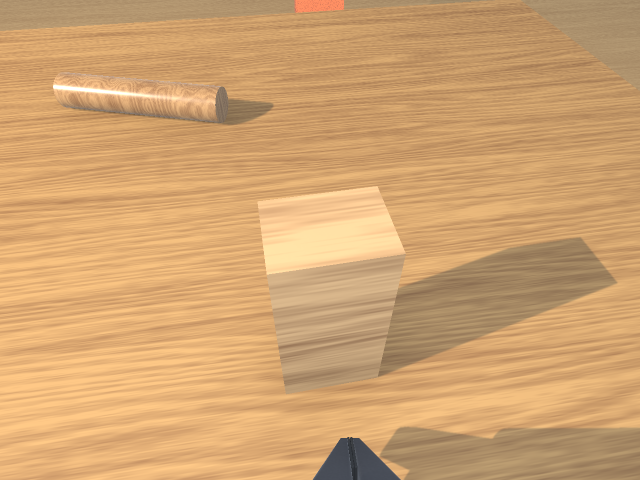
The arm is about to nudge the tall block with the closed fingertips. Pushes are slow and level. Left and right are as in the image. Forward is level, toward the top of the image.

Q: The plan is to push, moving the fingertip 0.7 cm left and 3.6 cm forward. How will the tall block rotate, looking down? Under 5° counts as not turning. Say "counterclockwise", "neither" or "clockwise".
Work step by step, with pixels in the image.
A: The push goes from [349, 450] to [327, 353].
In the image, it goes mostly up.
The center of mass is at [326, 302]. Projected to the push's height, it's at [325, 339].
The push's line passes through the center of mass.
Pushing up, through the center of mass, slides it with almost no turn.
Answer: neither
